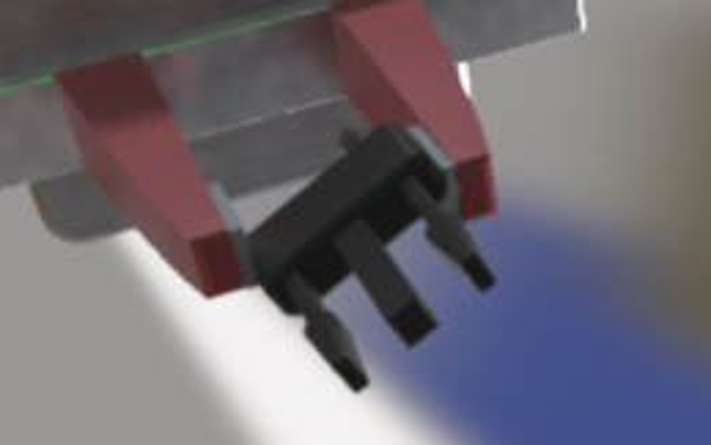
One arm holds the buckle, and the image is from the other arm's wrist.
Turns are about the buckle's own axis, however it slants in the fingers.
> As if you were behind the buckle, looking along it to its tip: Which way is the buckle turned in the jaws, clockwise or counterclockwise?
clockwise

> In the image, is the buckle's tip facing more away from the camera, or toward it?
toward

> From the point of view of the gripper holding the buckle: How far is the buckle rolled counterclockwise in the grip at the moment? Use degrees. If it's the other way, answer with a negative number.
-25

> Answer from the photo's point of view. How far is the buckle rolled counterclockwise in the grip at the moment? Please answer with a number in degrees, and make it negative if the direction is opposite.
25

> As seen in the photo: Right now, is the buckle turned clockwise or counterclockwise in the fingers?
counterclockwise
